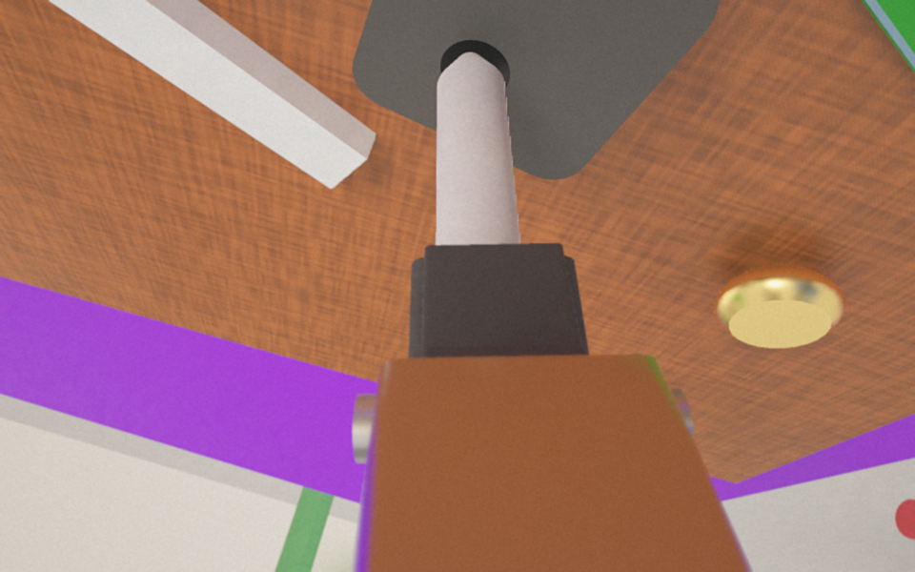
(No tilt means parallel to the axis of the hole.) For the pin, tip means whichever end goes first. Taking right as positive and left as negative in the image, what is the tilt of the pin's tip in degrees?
-12°
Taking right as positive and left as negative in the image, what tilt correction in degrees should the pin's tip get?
12°
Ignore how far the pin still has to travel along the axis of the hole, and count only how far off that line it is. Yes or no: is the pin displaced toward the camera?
Yes
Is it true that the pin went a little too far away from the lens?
No
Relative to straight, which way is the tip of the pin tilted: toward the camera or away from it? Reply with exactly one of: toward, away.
away
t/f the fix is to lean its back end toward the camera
false
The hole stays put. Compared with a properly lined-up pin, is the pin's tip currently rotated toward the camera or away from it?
The tip is rotated 5° away from the camera.
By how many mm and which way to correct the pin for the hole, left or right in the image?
1 mm right
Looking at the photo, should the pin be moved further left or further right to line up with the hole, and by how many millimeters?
Further right, 1 mm
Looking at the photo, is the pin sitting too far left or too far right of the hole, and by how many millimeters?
Too far left, 1 mm
